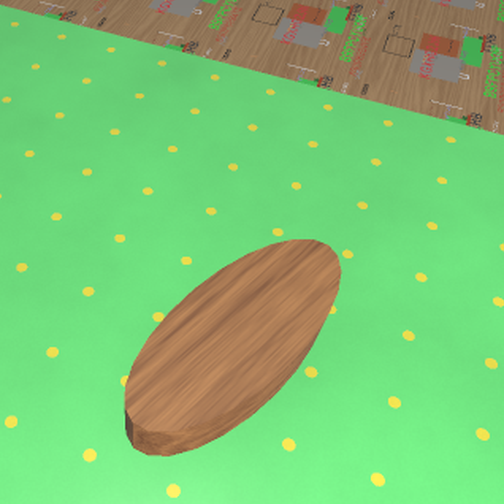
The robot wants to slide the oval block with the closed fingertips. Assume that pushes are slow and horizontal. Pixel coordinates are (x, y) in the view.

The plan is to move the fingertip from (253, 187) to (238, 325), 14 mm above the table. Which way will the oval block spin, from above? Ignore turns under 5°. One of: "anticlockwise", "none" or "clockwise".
clockwise
